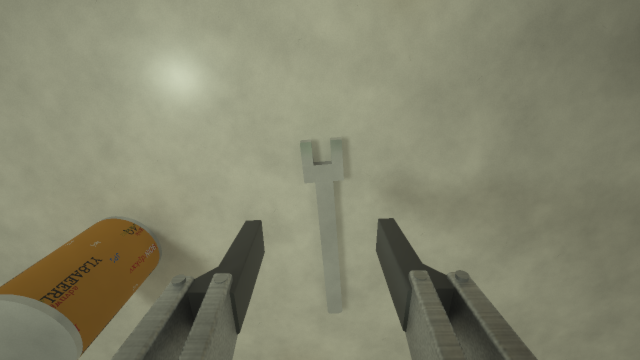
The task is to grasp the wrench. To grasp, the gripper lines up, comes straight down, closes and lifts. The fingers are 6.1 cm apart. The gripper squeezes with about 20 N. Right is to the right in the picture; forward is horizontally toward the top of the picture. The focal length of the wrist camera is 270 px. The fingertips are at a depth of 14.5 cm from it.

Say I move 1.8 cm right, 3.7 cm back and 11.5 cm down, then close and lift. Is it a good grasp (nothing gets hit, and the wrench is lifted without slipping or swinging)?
Yes

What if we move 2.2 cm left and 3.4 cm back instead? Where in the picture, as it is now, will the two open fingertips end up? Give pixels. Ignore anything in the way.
(230, 287) and (335, 285)

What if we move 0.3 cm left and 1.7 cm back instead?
(260, 263) and (369, 261)

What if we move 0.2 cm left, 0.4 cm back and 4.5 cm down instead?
(272, 206) and (360, 205)

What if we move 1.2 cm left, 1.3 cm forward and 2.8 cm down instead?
(251, 193) and (350, 192)

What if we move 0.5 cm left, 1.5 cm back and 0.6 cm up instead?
(253, 266) and (367, 265)

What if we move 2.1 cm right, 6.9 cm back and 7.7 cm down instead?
(309, 254) and (377, 253)

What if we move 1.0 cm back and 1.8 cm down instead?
(270, 233) and (369, 232)

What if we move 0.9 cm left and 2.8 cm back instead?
(250, 278) and (357, 276)
